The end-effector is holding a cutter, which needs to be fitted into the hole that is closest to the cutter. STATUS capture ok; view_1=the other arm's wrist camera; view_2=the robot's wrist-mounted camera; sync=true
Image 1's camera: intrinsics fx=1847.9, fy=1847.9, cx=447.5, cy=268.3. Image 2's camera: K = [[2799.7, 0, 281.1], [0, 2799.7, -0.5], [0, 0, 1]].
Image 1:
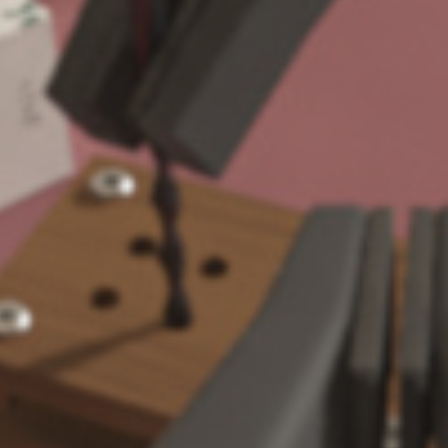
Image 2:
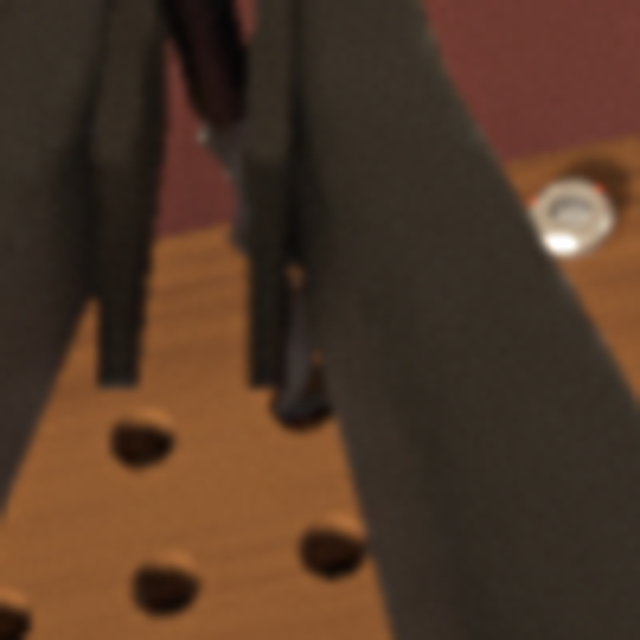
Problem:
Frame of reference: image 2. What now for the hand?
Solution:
It's lined up and straight, so guide it straight in.
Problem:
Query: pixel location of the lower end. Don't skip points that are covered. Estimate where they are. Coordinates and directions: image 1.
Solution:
[177, 319]
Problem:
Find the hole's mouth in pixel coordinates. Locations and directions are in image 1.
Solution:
[177, 320]
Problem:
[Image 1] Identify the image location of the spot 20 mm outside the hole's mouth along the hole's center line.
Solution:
[163, 192]
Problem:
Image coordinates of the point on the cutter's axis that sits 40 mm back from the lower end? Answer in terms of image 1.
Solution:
[148, 45]
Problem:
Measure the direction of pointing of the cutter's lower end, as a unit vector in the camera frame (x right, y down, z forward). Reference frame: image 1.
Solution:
[-0.03, 0.72, 0.69]
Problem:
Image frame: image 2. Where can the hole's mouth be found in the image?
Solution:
[303, 403]
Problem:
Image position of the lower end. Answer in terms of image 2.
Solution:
[303, 403]
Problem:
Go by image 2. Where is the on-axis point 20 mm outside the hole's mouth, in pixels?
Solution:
[253, 208]
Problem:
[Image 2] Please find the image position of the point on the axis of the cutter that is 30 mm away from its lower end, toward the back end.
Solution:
[223, 94]
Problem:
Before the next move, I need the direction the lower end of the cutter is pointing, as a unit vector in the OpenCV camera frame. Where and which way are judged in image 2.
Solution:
[0.14, 0.62, 0.77]
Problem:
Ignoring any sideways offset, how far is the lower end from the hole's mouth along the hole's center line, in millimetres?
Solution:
0 mm
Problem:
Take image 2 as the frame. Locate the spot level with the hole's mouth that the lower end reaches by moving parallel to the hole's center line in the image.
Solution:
[303, 404]
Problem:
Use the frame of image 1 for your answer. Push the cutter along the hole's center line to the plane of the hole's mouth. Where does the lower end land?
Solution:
[177, 319]
